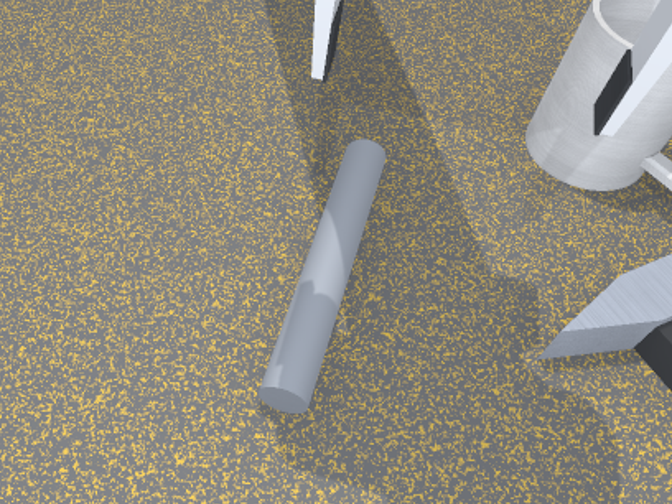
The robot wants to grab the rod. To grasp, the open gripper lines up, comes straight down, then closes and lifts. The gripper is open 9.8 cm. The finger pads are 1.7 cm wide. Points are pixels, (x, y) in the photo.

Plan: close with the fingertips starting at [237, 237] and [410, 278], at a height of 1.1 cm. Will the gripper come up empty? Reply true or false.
false
